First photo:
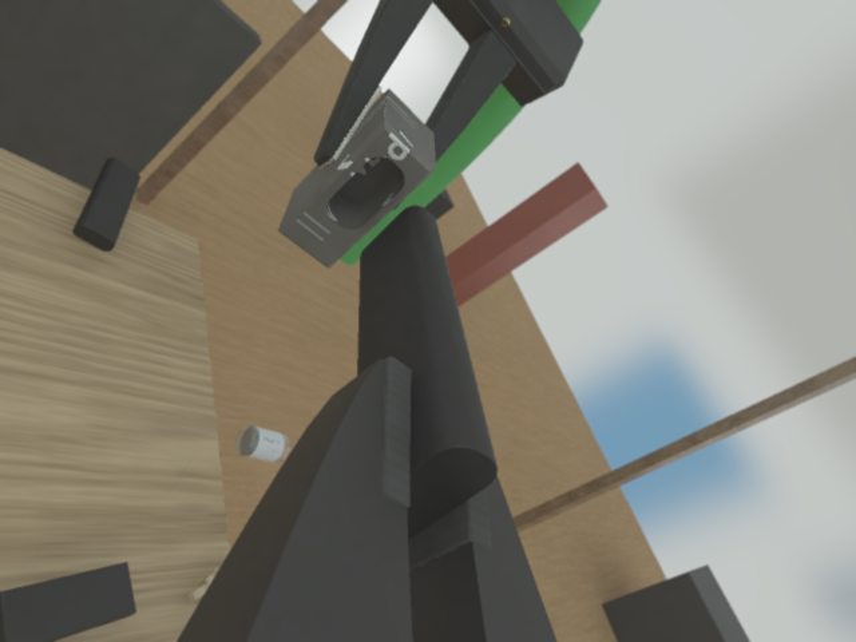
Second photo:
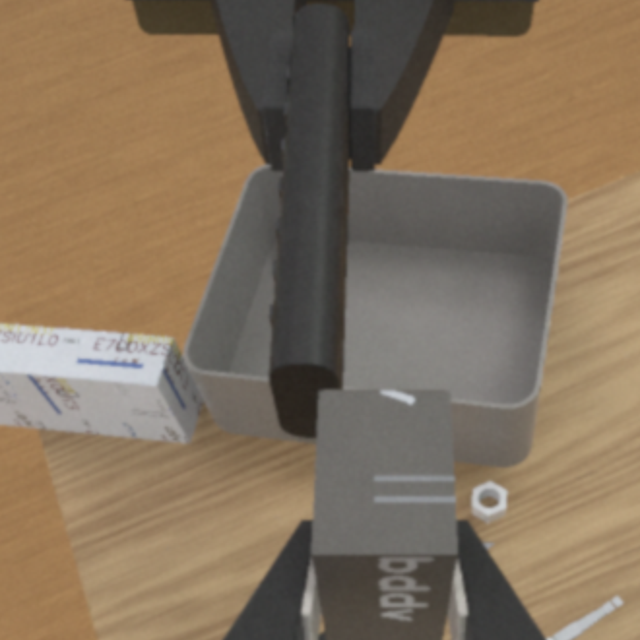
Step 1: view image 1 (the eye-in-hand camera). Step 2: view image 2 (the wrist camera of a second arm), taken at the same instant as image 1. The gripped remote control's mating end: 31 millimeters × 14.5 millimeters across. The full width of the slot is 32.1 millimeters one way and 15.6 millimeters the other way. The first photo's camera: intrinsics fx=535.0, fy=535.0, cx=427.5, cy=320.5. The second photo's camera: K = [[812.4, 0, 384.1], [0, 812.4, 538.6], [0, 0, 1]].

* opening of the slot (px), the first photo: (365, 195)
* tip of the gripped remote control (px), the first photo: (398, 242)
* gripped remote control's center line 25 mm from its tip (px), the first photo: (401, 278)
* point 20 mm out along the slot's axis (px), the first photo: (360, 223)
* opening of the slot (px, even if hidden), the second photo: (381, 455)
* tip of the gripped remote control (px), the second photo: (307, 404)
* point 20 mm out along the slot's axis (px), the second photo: (381, 380)
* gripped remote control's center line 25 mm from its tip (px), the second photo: (311, 310)
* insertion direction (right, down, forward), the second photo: [0.00, 0.88, -0.47]
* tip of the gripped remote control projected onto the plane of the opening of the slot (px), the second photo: (304, 454)
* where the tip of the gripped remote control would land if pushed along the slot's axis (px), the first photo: (399, 223)
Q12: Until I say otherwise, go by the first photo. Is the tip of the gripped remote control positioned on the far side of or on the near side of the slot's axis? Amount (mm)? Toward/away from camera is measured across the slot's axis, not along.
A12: 10 mm to the far side
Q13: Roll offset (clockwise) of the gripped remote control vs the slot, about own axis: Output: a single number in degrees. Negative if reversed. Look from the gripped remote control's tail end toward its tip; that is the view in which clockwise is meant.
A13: 0
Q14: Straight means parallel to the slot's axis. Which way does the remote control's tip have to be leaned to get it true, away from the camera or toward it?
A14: Toward
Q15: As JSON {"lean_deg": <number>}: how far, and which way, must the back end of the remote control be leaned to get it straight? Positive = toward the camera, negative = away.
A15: {"lean_deg": -5}
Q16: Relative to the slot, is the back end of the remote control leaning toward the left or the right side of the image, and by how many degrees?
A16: Toward the right side, 4 degrees
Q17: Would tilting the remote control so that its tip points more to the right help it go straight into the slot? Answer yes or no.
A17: yes
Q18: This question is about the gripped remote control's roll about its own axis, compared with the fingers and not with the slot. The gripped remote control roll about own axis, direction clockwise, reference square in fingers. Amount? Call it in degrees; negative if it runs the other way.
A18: 0
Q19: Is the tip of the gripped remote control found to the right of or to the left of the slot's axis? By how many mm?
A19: 13 mm right
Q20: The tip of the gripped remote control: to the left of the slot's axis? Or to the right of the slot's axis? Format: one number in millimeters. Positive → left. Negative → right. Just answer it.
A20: -13
